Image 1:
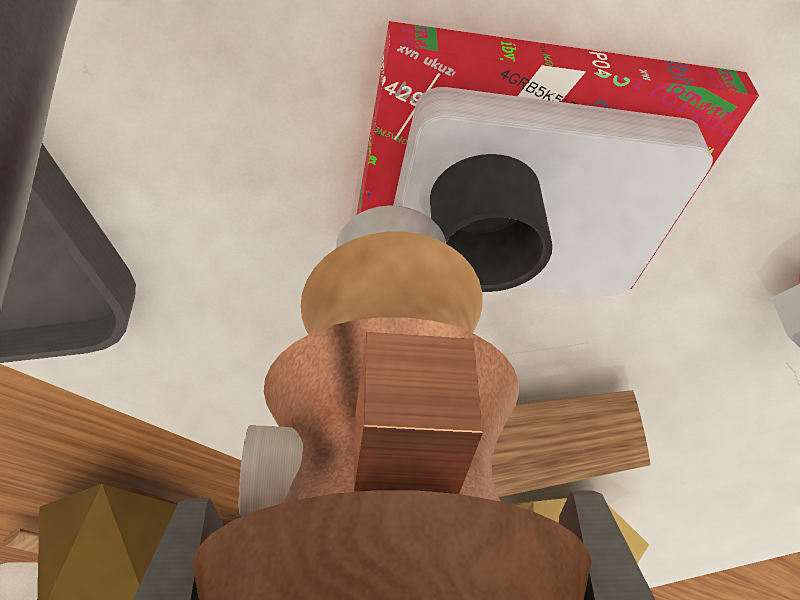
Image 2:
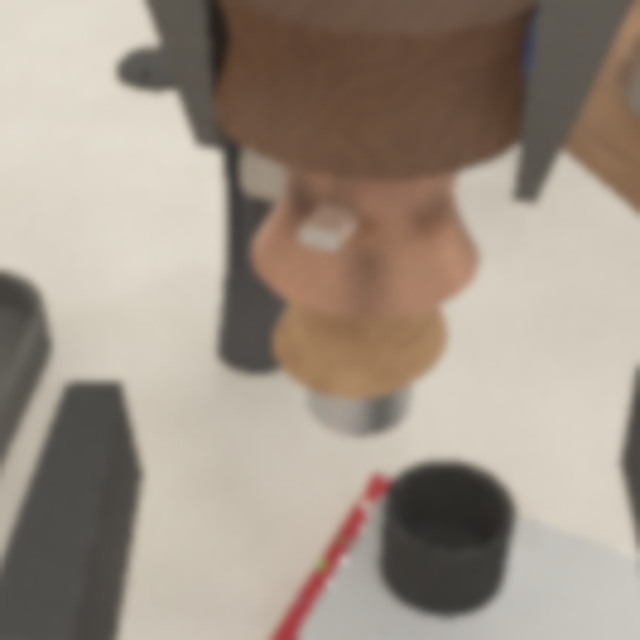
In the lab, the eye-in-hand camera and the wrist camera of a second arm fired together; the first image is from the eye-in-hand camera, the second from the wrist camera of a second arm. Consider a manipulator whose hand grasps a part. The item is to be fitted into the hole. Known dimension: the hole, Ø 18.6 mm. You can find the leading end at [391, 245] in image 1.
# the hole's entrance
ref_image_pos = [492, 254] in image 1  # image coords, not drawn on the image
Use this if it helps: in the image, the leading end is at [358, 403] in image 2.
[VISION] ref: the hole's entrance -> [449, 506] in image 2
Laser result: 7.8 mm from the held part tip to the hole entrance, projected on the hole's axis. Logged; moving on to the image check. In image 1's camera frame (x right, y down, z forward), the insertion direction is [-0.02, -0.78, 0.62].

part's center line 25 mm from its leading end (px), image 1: [391, 366]
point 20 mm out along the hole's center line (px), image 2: [461, 418]

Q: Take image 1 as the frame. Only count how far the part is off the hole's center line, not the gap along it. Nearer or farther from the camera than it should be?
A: nearer

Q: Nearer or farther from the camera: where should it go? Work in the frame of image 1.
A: farther
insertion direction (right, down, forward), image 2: [-0.01, 0.74, 0.68]
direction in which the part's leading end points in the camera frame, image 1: [-0.01, -0.75, 0.66]
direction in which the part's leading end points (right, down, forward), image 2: [-0.01, 0.77, 0.64]
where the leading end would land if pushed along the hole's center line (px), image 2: [356, 436]

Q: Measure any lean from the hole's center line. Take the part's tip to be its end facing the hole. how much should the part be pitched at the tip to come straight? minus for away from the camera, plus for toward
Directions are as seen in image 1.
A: +3°
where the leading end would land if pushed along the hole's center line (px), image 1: [390, 212]
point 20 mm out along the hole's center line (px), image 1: [505, 342]

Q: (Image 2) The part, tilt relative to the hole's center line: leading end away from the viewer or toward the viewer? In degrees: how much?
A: 3° toward

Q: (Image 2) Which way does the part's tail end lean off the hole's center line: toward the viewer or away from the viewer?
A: away
